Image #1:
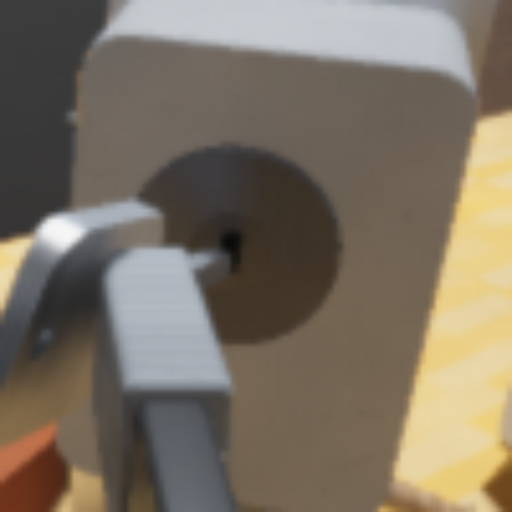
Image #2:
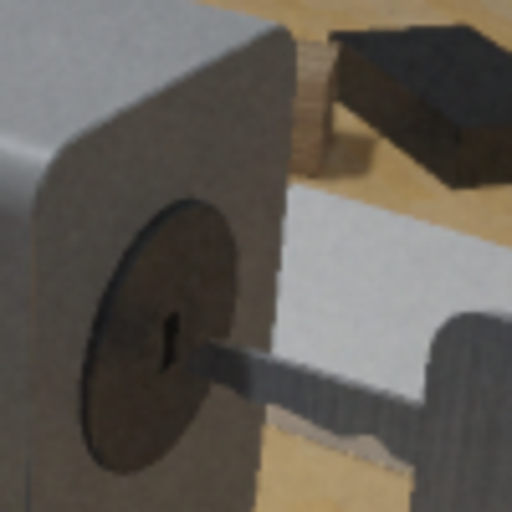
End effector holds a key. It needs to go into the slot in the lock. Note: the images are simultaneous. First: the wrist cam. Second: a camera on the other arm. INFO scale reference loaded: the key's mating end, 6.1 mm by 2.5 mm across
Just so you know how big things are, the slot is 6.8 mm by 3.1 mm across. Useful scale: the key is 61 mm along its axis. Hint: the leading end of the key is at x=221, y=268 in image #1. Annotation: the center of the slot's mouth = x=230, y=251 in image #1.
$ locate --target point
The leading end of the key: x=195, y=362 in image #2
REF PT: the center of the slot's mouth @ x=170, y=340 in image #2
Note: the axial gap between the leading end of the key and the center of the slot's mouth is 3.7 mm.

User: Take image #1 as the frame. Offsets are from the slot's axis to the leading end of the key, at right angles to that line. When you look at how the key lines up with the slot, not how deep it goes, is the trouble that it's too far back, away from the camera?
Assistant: Yes
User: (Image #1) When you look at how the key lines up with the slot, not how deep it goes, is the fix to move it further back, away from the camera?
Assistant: No
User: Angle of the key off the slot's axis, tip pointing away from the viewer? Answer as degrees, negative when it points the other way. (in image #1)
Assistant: 11
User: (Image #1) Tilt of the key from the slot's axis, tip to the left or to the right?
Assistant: right
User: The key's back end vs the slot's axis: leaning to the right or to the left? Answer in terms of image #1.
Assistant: left
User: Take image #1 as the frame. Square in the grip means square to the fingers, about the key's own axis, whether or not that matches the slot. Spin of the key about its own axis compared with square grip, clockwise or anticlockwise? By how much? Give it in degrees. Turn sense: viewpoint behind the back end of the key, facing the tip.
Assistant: Hard to tell from this view: probably between 27 degrees clockwise and 1 degree anticlockwise. I'd look again from closer, or from another side.
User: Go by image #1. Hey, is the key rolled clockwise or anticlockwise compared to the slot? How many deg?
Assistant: Can't tell exactly from this view: somewhere between 29 degrees clockwise and 0 degrees. A closer look or another angle would help.
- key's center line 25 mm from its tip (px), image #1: x=148, y=293
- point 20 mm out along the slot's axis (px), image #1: x=213, y=310
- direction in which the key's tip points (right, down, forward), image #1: [0.49, -0.20, 0.85]
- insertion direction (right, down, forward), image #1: [0.24, -0.47, 0.85]
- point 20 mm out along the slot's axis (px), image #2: x=333, y=400
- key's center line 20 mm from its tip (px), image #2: x=329, y=406
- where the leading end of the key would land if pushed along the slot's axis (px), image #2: x=166, y=352
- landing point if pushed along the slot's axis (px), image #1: x=224, y=257
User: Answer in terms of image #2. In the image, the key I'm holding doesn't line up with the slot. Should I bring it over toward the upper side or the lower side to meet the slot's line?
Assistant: upper
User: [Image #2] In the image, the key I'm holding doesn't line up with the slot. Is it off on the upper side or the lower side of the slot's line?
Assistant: lower
